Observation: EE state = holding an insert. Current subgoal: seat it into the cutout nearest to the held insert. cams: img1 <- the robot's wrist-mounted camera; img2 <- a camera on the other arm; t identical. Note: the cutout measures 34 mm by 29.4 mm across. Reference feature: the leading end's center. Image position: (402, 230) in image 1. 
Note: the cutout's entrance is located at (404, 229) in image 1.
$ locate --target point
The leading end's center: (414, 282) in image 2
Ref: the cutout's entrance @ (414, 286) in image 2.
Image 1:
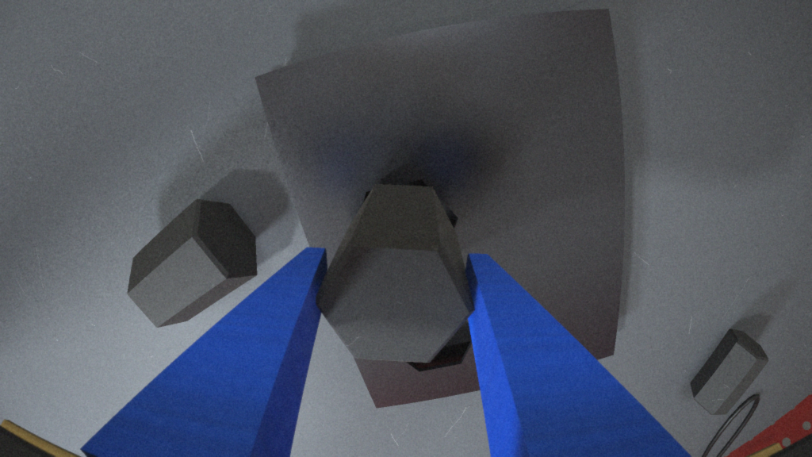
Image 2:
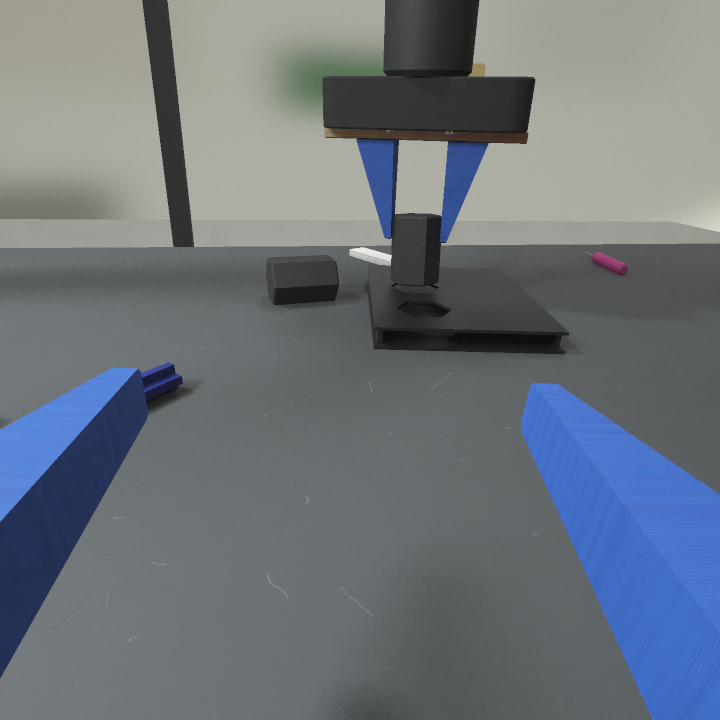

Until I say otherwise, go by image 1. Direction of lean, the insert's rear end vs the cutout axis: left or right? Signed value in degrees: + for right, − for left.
-3

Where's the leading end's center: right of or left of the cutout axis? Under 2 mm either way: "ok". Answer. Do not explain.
ok

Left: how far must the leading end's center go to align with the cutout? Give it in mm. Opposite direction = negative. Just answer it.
-1

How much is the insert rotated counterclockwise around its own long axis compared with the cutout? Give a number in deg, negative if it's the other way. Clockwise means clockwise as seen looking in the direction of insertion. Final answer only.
-16

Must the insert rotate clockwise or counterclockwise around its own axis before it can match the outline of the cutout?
counterclockwise

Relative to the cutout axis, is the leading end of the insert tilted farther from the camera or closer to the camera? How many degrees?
3 deg farther

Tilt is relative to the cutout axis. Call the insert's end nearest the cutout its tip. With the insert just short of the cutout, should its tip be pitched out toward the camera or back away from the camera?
Out toward the camera

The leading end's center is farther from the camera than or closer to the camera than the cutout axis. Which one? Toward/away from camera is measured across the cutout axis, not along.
closer

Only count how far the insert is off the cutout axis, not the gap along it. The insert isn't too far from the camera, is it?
No, it isn't.
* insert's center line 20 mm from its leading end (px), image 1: (398, 257)
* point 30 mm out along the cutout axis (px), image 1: (406, 280)
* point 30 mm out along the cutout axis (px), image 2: (418, 242)
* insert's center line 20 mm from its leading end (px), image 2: (415, 252)
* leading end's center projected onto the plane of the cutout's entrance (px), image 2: (413, 286)
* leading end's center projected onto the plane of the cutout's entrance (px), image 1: (402, 226)

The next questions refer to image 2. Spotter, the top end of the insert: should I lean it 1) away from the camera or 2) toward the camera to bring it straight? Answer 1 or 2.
2

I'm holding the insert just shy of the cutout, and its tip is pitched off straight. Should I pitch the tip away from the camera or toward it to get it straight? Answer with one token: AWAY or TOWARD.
AWAY
